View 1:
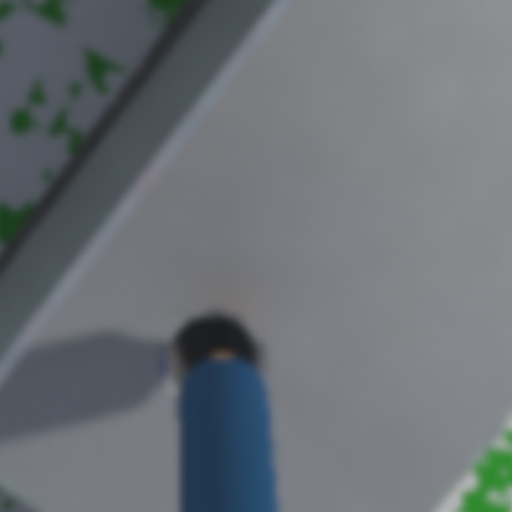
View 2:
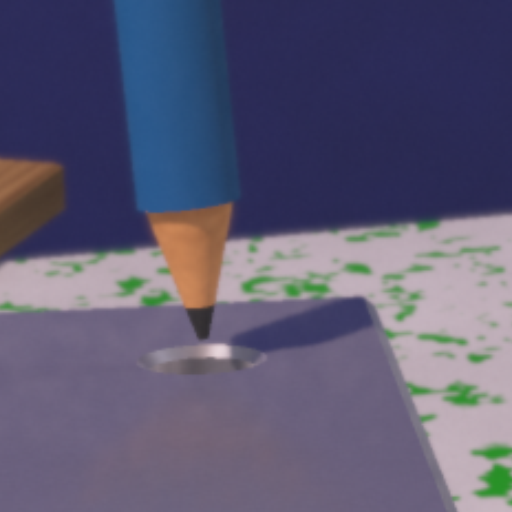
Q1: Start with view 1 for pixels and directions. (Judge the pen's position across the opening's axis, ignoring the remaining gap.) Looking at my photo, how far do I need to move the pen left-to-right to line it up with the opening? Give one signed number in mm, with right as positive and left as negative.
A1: -0.7 mm
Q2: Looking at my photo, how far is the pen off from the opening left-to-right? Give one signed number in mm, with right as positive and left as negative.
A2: +0.7 mm
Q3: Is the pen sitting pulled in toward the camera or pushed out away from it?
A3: Pulled in toward the camera, 1.2 mm.
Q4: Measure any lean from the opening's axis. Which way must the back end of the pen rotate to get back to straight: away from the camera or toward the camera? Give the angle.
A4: Toward the camera, 5°
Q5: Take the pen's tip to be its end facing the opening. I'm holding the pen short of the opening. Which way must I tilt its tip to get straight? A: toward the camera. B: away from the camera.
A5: B
